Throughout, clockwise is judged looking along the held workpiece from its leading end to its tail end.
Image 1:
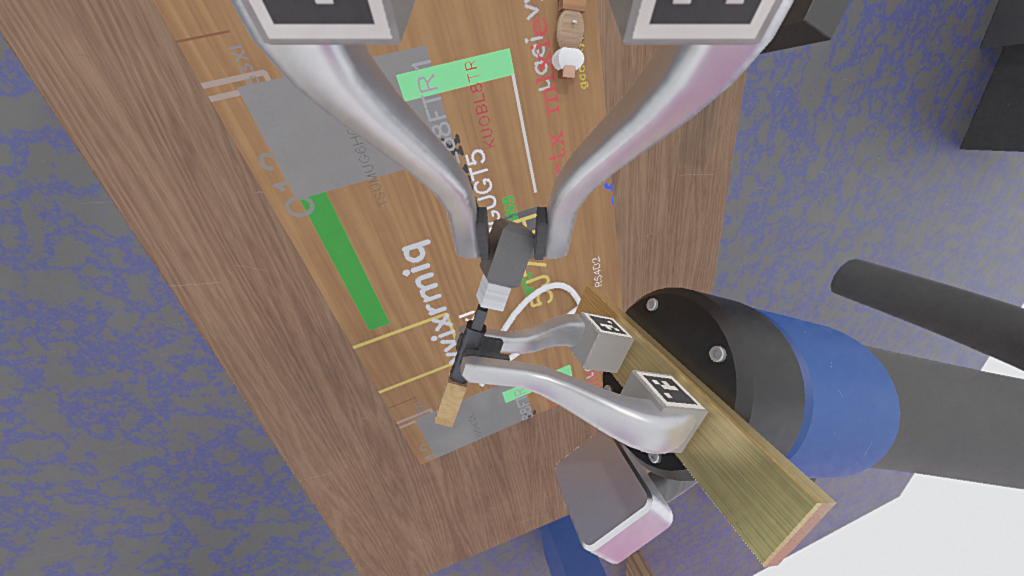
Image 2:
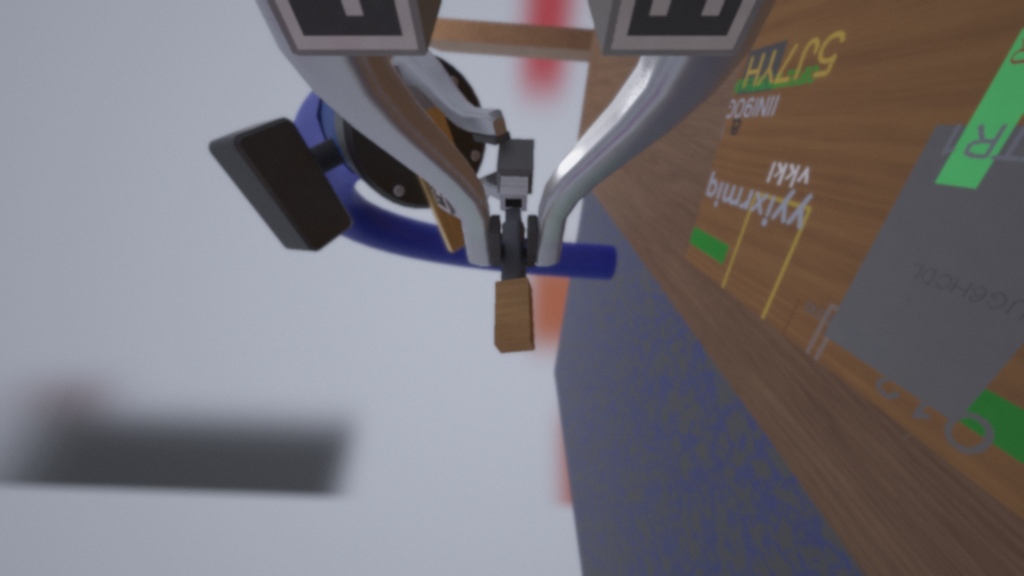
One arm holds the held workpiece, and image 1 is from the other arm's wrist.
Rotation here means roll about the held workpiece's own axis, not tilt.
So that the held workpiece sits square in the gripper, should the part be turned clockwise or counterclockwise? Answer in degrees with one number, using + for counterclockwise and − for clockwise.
+13
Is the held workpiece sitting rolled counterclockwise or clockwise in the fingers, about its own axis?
clockwise
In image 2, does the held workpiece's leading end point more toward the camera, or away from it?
away
